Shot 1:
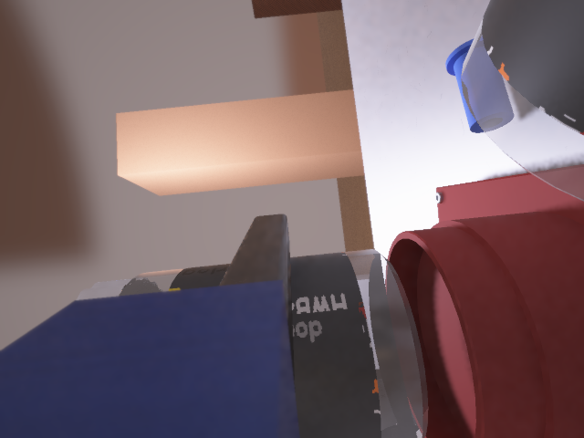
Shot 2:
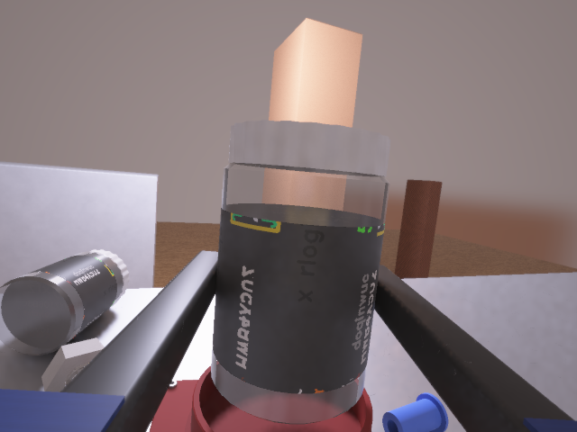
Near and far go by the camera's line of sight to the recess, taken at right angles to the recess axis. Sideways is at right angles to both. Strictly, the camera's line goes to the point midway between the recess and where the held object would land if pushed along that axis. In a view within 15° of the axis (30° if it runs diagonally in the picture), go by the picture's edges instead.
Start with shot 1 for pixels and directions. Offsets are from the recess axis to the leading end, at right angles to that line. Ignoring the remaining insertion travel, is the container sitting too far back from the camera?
No.
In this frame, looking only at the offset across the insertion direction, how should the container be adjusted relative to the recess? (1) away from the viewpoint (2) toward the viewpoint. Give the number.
1
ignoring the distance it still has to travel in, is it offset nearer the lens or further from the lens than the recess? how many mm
nearer the lens, 0.9 mm
